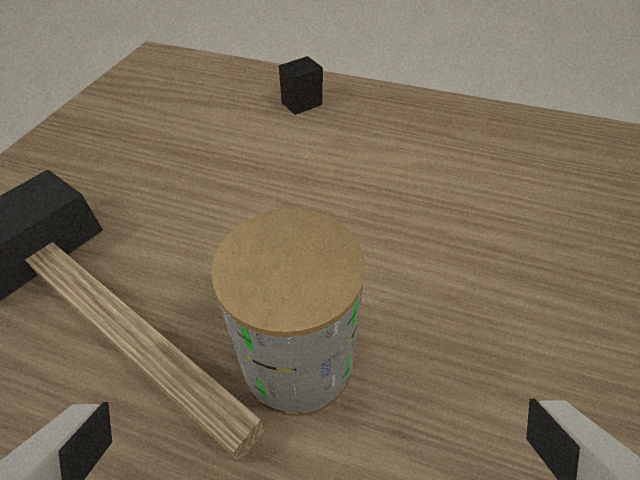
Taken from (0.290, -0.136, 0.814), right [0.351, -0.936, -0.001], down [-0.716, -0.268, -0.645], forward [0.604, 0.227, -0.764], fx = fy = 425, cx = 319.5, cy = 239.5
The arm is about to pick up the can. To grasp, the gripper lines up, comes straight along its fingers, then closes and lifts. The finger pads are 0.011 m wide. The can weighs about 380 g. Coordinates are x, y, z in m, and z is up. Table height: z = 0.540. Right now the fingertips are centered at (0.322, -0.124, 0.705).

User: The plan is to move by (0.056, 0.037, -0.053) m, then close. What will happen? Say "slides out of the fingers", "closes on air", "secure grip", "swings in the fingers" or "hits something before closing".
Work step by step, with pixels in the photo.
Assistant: Open fingertips: (170, 305) and (403, 304)
Their height above the table: 0.112 m
Way in: clear.
The fingers overlap it by 0.003 m from their tips.
They meet a corner or a slope.
That's too steep for friction to hold.
Answer: slides out of the fingers

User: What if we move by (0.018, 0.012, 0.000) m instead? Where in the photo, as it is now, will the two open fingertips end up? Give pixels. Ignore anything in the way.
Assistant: (116, 344) and (485, 341)
